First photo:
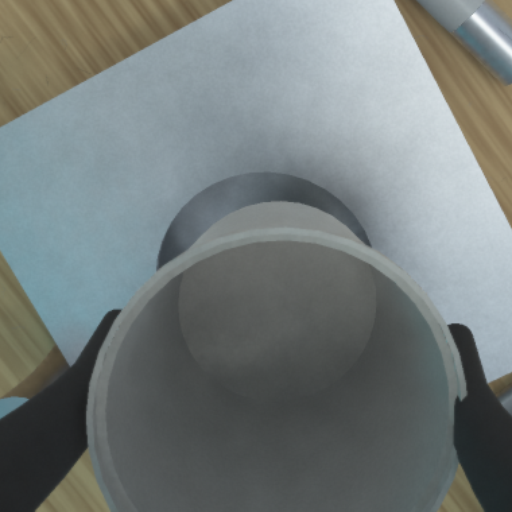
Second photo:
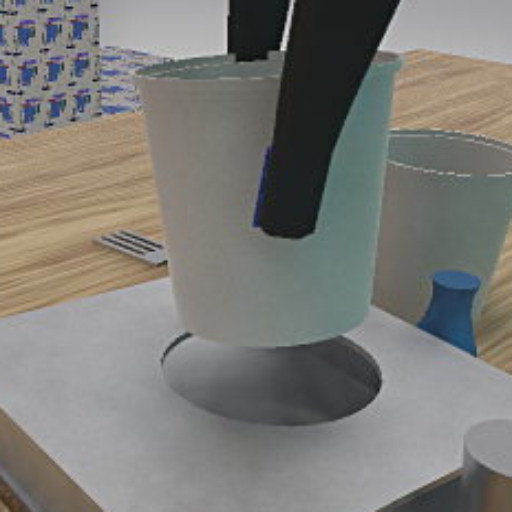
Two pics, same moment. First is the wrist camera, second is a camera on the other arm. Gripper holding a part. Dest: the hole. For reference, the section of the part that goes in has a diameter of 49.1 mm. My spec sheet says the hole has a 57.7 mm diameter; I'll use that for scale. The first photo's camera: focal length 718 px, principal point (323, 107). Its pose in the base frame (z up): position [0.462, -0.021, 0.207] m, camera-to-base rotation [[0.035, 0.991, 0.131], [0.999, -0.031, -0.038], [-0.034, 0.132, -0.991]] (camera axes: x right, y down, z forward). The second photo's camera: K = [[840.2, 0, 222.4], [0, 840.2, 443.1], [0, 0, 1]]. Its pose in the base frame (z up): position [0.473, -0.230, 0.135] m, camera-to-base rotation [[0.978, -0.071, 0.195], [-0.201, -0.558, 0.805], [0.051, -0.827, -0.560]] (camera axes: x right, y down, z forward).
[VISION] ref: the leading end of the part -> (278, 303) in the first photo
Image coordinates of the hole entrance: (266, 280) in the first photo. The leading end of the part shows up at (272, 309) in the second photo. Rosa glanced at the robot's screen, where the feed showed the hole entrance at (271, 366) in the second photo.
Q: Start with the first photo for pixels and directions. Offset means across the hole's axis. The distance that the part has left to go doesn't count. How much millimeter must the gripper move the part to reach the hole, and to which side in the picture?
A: 4.3 mm to the left
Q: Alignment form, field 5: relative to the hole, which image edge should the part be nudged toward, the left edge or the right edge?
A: Left edge
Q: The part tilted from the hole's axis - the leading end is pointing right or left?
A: left
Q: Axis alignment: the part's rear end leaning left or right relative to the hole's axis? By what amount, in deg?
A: right, 4°
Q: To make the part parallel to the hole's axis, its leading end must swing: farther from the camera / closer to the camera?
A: closer
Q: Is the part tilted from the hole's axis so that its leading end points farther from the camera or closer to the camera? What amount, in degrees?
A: farther, 7°
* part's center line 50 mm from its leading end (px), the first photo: (279, 394)
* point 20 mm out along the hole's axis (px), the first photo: (256, 312)
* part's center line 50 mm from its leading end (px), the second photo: (266, 101)
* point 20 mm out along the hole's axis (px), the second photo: (278, 295)
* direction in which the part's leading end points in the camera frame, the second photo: [0.06, 0.87, 0.49]
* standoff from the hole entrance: 14.0 mm
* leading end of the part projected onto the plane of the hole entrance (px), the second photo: (268, 358)
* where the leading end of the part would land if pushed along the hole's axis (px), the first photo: (283, 281)
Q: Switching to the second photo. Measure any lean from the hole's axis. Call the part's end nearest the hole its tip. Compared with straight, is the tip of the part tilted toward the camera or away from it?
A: The tip is tilted 4° toward the camera.
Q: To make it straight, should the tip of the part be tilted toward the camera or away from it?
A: The tip should be tilted 4° away from the camera.
